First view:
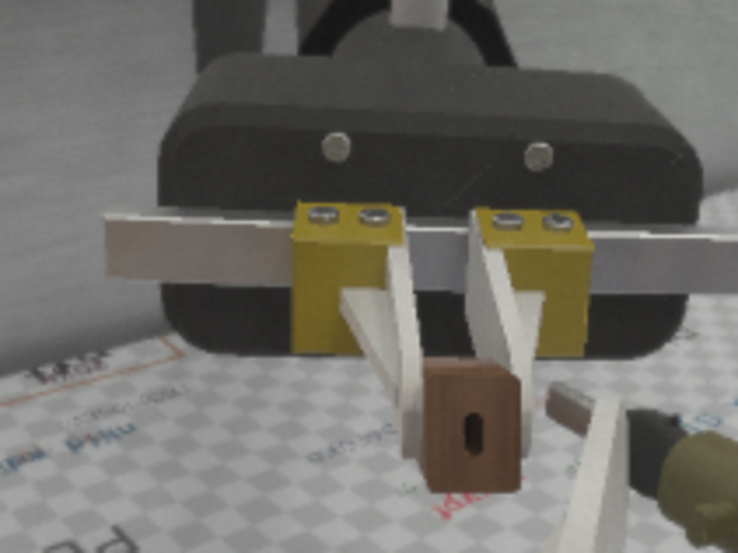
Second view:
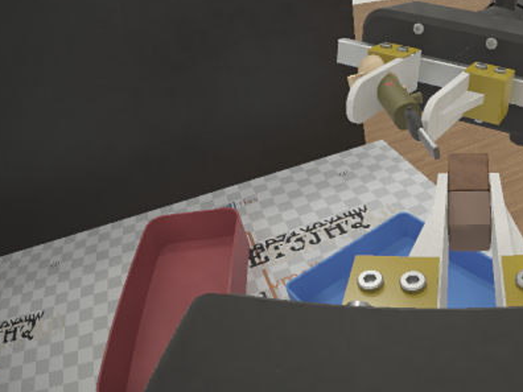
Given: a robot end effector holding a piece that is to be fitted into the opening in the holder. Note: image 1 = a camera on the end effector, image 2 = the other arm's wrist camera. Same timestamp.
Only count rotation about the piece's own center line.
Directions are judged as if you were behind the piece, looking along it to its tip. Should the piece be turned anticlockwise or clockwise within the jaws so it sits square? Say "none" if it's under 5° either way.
anticlockwise
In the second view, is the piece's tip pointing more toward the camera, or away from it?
toward
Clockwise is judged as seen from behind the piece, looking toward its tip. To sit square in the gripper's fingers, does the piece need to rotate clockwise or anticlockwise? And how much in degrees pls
13° anticlockwise
